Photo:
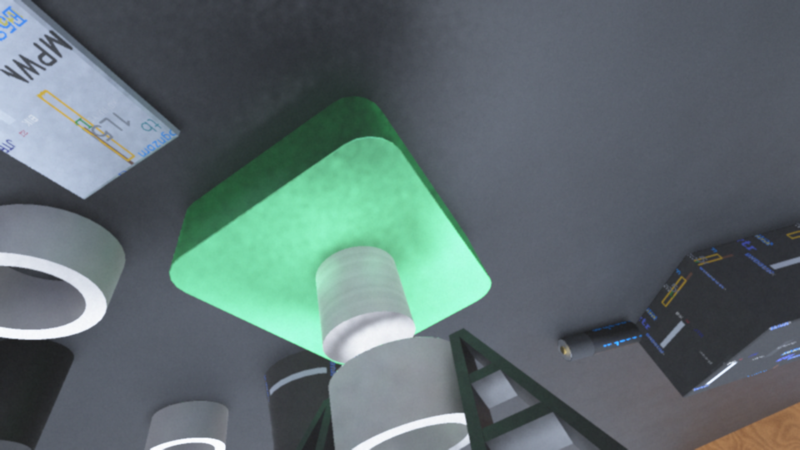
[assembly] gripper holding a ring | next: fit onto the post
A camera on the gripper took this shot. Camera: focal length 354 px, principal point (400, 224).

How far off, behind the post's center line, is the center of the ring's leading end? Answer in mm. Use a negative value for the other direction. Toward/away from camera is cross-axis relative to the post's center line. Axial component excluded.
6.9

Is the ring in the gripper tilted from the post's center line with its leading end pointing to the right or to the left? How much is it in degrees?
0°

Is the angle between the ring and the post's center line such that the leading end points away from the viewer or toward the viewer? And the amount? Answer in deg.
0°
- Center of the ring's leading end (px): (396, 373)
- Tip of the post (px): (370, 339)
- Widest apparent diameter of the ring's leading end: 135 px
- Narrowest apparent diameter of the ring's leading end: 58 px
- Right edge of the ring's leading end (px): (459, 355)
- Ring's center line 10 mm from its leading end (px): (406, 415)
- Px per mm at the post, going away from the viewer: 2.1
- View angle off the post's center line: 61°
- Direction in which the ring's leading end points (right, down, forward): [-0.25, -0.66, 0.71]
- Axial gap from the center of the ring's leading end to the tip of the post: 7.0 mm
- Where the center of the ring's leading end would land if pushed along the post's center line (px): (389, 348)
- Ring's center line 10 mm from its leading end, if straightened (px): (406, 415)
